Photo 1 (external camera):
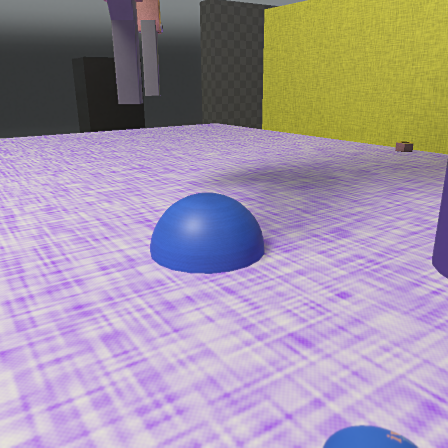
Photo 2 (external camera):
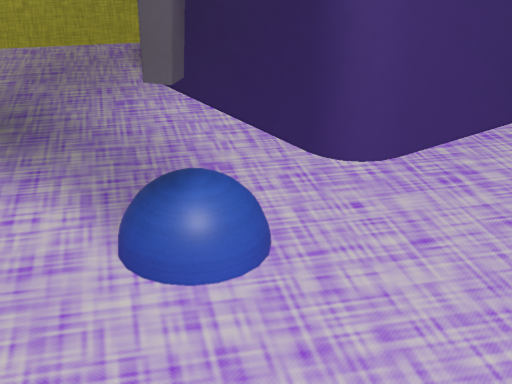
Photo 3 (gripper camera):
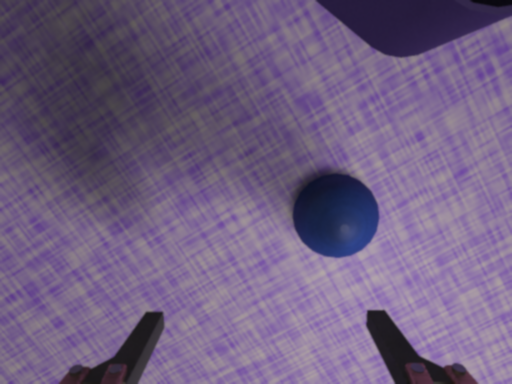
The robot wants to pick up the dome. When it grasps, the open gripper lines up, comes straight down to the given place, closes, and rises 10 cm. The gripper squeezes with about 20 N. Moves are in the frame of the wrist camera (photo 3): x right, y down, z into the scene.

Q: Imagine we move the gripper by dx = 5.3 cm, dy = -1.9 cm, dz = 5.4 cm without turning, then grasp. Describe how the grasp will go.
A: A finger catches its edge, and pushes it aside.
